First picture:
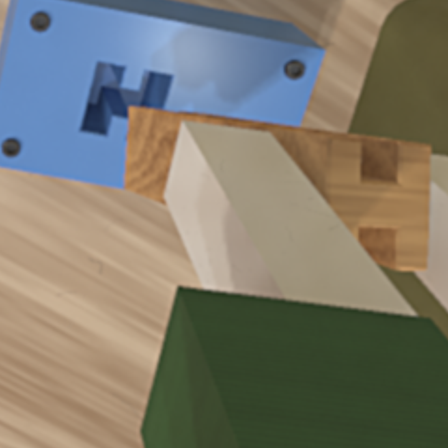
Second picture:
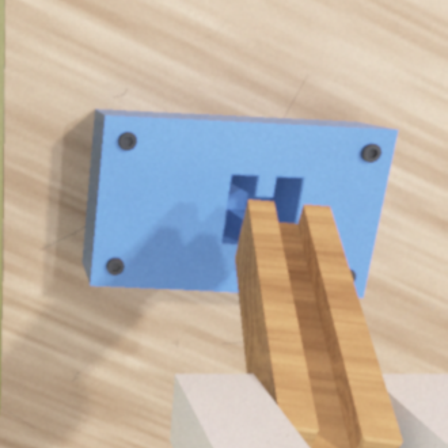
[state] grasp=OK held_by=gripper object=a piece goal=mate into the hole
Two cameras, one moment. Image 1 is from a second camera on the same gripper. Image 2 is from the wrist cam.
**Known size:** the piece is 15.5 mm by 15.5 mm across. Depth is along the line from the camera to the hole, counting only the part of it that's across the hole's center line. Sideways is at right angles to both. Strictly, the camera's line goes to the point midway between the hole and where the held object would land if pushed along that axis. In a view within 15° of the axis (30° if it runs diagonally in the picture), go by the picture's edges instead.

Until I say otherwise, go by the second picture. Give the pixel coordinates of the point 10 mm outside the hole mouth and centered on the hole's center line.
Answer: [279, 222]

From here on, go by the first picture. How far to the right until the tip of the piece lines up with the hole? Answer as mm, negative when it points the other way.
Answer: -2.8

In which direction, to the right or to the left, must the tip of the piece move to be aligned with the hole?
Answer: left

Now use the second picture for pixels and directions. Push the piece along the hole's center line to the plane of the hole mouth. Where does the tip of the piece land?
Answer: [247, 210]

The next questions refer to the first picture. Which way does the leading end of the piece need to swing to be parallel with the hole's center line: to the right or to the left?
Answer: right

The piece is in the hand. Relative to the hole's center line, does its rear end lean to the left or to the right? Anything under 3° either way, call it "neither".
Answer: right

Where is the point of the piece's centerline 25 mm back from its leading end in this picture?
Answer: [237, 168]

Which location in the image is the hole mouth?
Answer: [126, 103]

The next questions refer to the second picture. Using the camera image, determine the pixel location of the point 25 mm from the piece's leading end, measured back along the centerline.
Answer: [296, 317]

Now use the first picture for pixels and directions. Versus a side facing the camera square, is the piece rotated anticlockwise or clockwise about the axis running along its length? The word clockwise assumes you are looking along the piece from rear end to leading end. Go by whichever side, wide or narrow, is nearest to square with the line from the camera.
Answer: anticlockwise

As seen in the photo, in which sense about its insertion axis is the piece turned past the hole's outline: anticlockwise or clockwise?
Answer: anticlockwise

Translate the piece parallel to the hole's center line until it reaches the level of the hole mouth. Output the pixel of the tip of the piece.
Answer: [141, 107]

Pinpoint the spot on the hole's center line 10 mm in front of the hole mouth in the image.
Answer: [135, 124]

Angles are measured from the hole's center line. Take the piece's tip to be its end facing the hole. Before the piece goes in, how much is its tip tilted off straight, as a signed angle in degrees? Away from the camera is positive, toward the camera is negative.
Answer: +13°

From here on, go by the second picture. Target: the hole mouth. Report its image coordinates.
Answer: [262, 211]

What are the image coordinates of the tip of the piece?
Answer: [280, 232]

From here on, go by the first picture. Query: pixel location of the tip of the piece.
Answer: [162, 149]

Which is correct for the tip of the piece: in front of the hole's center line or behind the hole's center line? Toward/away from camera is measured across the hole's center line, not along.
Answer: behind

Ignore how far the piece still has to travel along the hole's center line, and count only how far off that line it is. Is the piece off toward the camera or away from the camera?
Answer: away from the camera

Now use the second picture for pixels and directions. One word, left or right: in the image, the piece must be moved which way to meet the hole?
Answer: right
